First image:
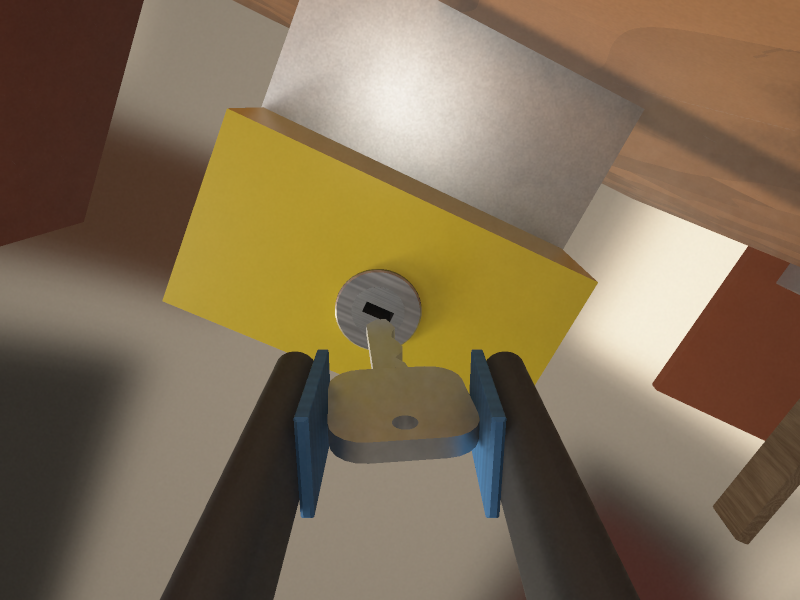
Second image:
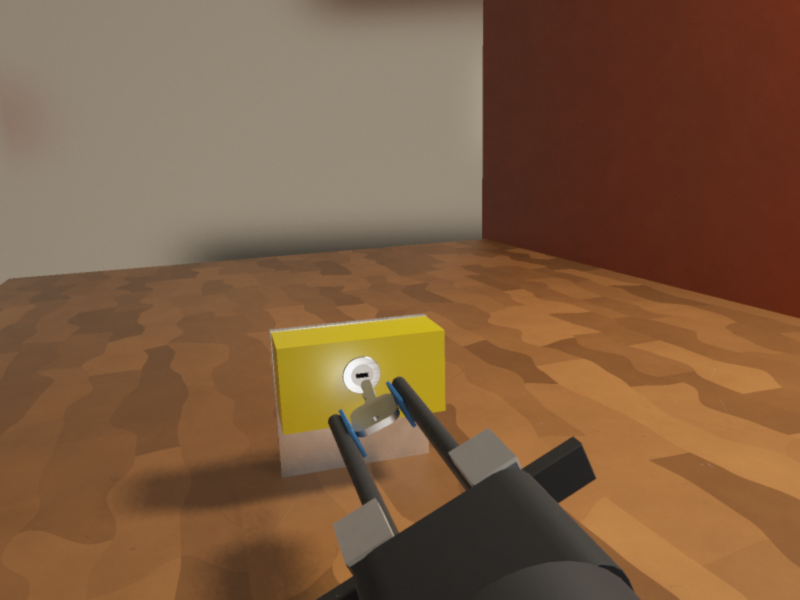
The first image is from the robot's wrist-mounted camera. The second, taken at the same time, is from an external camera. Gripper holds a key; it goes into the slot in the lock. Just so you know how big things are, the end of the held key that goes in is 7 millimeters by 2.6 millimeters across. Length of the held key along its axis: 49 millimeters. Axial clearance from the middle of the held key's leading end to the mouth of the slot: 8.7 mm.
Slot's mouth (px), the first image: [378, 312]
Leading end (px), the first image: [381, 324]
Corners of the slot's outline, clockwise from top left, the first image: [366, 301], [394, 313], [389, 323], [361, 311]
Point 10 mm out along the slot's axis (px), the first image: [376, 328]
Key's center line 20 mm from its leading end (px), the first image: [389, 362]
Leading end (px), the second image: [364, 382]
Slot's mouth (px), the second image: [362, 375]
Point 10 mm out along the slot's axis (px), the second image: [366, 381]
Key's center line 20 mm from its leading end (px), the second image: [369, 398]
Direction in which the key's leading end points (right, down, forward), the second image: [-0.17, -0.28, 0.94]
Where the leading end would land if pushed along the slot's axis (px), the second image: [360, 376]
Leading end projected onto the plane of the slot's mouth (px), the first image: [382, 310]
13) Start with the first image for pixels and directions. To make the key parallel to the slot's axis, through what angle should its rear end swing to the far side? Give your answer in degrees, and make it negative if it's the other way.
+1
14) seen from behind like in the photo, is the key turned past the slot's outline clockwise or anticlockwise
anticlockwise
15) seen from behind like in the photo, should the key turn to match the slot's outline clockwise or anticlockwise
clockwise
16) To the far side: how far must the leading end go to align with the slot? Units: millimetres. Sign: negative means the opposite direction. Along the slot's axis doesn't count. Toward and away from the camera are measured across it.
0
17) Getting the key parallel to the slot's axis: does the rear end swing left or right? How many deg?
7 degrees left
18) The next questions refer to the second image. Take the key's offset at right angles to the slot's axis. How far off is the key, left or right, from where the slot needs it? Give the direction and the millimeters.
1 mm left
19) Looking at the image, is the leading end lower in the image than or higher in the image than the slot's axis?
Lower
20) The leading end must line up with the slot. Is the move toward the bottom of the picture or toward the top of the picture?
Up
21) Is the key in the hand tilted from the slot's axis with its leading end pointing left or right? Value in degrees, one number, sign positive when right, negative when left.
+6
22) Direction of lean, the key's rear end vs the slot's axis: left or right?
Left
